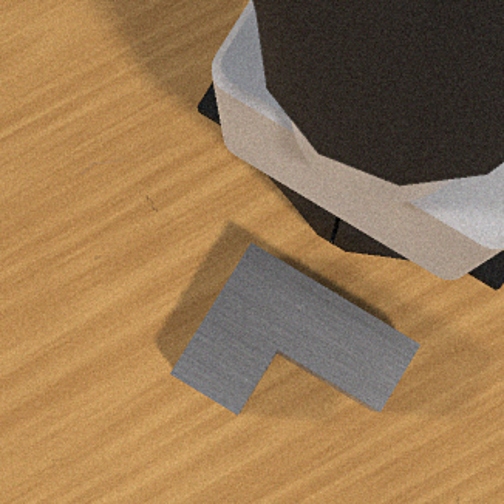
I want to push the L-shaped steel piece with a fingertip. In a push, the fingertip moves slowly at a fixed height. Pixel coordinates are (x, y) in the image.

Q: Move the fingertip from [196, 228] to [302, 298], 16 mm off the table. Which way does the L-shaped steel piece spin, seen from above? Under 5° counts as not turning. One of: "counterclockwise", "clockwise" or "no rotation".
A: clockwise
